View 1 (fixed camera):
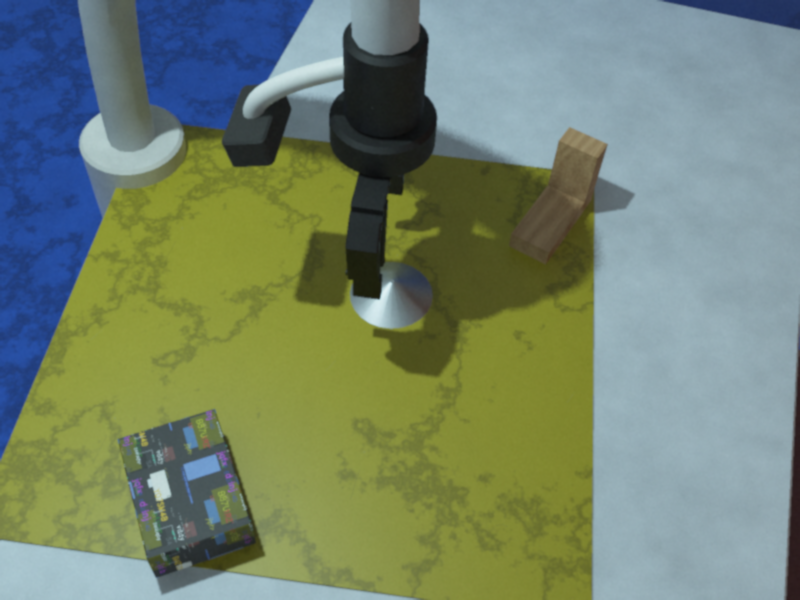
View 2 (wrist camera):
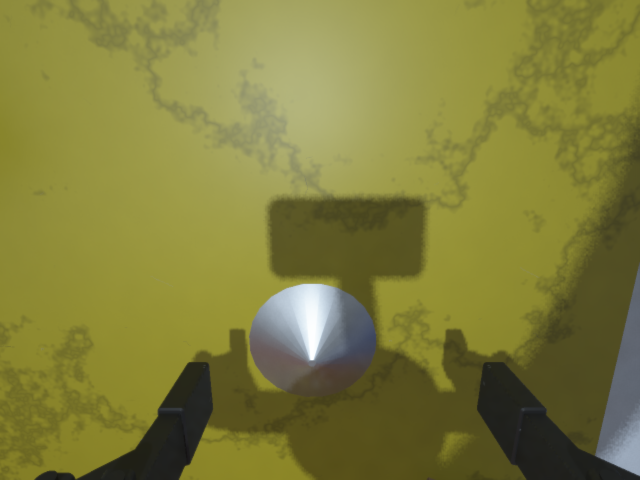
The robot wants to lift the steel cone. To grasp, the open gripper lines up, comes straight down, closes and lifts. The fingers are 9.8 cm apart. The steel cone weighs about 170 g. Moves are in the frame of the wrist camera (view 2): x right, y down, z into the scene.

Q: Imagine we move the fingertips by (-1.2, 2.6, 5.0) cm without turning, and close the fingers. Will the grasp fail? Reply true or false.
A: true

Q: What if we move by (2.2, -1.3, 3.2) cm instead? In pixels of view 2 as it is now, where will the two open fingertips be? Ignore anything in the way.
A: (282, 327) and (492, 327)
